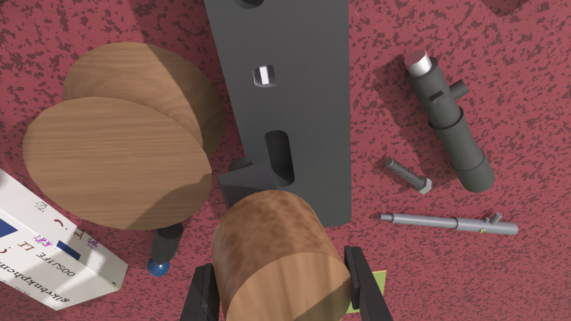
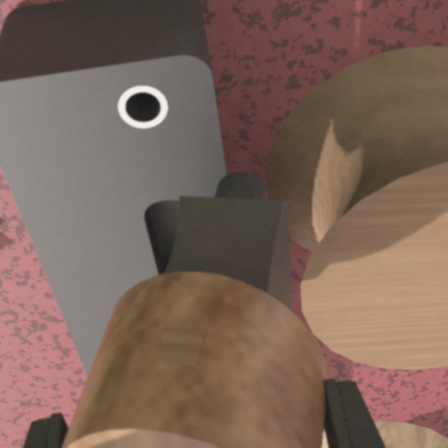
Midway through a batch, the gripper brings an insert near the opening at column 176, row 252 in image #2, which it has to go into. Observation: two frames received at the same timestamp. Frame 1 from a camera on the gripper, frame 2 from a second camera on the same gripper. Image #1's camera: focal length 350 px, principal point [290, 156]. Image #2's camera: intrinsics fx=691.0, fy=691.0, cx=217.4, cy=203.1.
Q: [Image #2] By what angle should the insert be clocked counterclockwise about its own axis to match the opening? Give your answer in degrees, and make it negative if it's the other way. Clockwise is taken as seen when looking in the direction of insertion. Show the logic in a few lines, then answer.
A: Across its leading end, its midline runs from [225, 222] to [269, 225]
Matched to the opening, that would run from [225, 223] to [269, 225]
So it's rolled about 1° clockwise
Answer: 1
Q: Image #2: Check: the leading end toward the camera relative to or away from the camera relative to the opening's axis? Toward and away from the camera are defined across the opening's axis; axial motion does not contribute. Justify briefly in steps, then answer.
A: Image #2: leading end at [247, 224], opening at [176, 252]
Image #1: leading end at [244, 185], opening at [279, 160]
Let g be the gap along the axis, d the offset away from image #2's camera, and s the offset to the right in image #2
s ≈ 16.4 mm
In image #2 it looks -5.4 mm out along the axis: 0.7 g + 0.71 d - 0.05 s = -5.4
In image #1 it looks 9.7 mm out along the axis: 0.64 g - 0.77 d + 0.02 s = 9.7
Solving: g = 3.1 mm, d = -9.6 mm
Answer: Toward
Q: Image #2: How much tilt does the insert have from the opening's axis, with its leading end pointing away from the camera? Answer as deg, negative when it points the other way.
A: -3
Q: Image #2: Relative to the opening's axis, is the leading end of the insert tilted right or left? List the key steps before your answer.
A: Leading end at [247, 224]
30 mm back along its center line: [222, 338]
If it were straight, that would be at [265, 333]
The difference has a component of 42.8 px left
At about 5.42 px/mm, that's 42.8 / 5.42 = 7.9 mm
Its back end leans asin(7.9 / 30) = 15° that way, so its leading end points right
Answer: Right
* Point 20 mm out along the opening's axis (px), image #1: [282, 193]
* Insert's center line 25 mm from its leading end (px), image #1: [259, 224]
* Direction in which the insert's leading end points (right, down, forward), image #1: [-0.33, -0.54, 0.77]
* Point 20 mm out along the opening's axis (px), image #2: [179, 320]
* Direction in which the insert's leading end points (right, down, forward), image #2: [0.18, -0.69, 0.70]
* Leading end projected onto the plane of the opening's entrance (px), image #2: [245, 214]
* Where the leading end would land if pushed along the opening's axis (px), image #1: [245, 180]
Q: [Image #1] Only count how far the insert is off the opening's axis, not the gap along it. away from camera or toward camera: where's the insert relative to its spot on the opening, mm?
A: away from camera, 11.2 mm
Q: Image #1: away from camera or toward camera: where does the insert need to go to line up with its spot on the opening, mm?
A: toward camera, 11.2 mm
